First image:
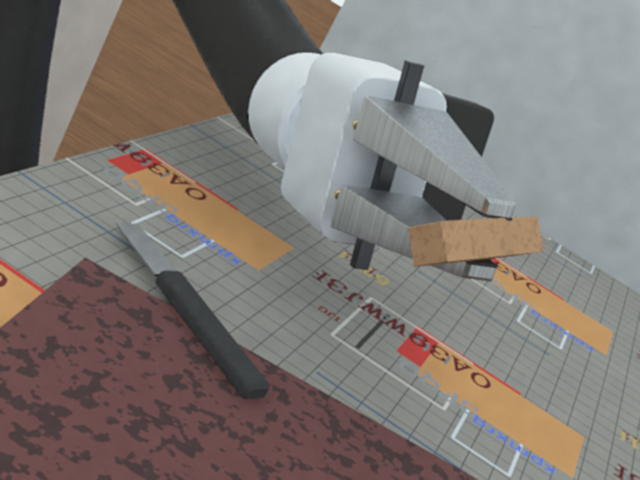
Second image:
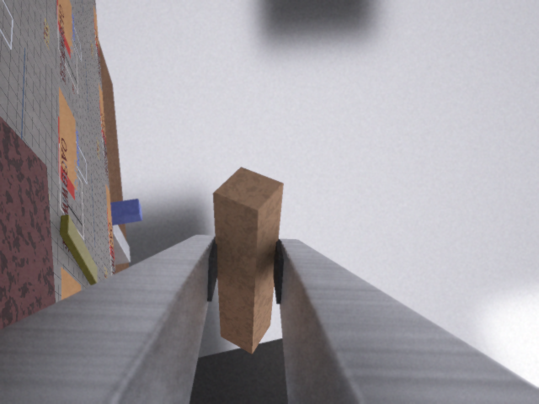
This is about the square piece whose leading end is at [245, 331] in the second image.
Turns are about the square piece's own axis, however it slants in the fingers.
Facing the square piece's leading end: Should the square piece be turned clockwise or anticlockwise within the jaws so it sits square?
Clockwise
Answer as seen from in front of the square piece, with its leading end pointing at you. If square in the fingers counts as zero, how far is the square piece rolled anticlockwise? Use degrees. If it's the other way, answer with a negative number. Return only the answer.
29
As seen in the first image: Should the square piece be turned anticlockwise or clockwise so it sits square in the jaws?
Clockwise
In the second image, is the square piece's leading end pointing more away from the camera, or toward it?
Away
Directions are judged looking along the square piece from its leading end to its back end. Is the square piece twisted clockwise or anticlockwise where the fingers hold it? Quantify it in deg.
Anticlockwise, 29°
